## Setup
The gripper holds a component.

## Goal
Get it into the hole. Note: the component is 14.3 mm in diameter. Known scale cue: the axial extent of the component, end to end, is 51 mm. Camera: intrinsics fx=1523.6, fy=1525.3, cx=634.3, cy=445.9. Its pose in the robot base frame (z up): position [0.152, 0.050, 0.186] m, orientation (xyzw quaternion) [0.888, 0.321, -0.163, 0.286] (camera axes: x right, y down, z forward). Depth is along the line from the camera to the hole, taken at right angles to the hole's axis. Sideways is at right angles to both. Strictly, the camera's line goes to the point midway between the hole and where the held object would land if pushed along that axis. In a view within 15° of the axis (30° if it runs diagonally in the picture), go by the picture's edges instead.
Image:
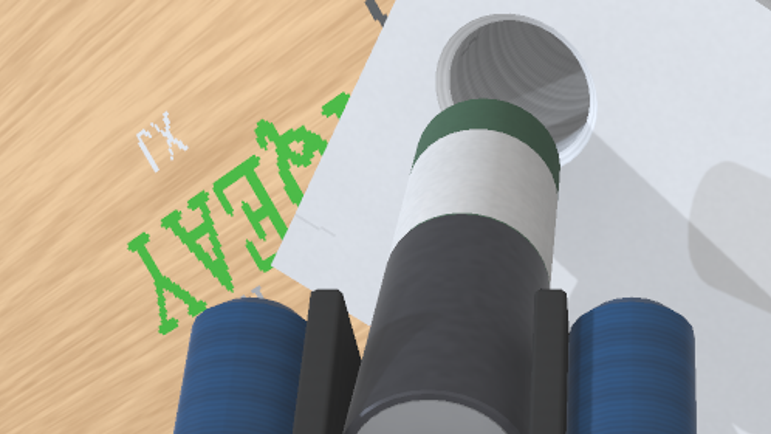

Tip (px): (488, 164)
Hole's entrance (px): (515, 96)
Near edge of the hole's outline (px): (555, 42)
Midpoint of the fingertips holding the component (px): (453, 367)
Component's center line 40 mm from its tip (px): (448, 395)
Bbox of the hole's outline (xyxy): [445, 24, 586, 164]
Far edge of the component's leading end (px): (451, 217)
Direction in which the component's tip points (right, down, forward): [0.00, -0.60, 0.80]
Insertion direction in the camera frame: [0.24, -0.58, 0.78]
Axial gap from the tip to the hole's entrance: 8.9 mm
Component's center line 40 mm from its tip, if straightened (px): (326, 384)
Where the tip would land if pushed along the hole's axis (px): (515, 127)
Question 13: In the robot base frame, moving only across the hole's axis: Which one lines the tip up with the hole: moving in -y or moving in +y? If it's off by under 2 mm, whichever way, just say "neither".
+y
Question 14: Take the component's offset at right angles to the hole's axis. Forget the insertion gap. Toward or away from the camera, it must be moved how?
Toward the camera
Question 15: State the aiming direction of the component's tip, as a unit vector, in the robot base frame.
[-0.48, -0.11, -0.87]
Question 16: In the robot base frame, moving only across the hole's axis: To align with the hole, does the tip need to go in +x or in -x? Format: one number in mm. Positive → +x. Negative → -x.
-1.5
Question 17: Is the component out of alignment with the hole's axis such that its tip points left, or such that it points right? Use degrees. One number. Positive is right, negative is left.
-12
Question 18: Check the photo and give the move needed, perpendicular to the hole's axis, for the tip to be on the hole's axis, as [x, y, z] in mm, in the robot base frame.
[-1.5, 3.1, 0.4]
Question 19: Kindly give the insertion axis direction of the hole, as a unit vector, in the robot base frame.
[-0.29, 0.00, -0.96]
